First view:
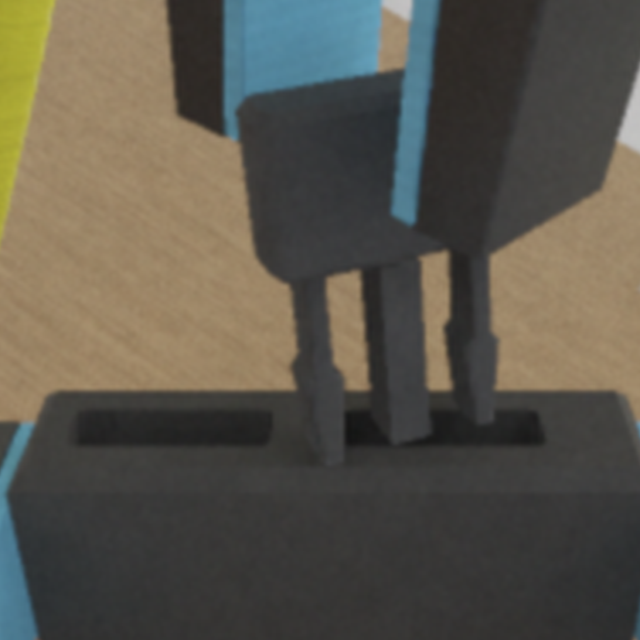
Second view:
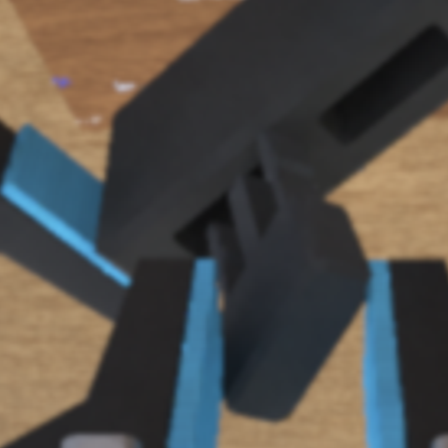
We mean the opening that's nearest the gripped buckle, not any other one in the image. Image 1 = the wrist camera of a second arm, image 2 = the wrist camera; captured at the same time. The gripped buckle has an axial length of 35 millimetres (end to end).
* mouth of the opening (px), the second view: (237, 208)
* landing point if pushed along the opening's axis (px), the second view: (252, 184)

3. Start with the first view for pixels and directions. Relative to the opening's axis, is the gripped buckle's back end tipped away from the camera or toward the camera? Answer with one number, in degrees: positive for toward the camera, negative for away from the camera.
-4

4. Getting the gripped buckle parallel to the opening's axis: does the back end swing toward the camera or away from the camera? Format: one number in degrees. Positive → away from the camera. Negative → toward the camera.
-4
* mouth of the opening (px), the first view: (441, 427)
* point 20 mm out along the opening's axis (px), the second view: (242, 295)
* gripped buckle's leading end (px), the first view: (400, 429)

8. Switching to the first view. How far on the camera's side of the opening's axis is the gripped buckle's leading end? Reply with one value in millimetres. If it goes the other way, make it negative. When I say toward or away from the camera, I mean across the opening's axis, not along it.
2
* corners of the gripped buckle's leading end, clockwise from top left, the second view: (262, 128), (301, 142), (243, 243), (206, 232)
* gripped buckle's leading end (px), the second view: (252, 187)
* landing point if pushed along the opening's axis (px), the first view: (400, 436)
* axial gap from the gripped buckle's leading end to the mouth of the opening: 1 mm
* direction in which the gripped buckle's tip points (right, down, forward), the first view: [0.08, 0.87, 0.49]
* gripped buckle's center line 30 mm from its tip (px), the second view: (292, 323)
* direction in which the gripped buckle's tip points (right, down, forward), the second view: [-0.20, -0.55, 0.81]
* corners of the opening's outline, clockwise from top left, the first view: (340, 409), (538, 409), (547, 447), (339, 447)

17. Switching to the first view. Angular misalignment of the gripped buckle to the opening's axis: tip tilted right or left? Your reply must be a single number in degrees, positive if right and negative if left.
5

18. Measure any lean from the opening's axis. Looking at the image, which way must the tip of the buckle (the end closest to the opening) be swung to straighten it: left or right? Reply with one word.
left

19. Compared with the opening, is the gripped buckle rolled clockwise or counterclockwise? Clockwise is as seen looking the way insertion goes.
counterclockwise

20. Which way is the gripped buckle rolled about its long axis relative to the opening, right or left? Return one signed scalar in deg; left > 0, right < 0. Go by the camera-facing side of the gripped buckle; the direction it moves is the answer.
-21
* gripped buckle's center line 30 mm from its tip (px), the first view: (380, 137)

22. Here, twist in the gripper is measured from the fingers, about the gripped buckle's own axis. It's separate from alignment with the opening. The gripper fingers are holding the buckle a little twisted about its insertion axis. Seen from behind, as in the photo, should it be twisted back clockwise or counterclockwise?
Counterclockwise

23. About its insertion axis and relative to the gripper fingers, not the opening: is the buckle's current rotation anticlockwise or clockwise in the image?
clockwise
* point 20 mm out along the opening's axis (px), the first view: (450, 251)
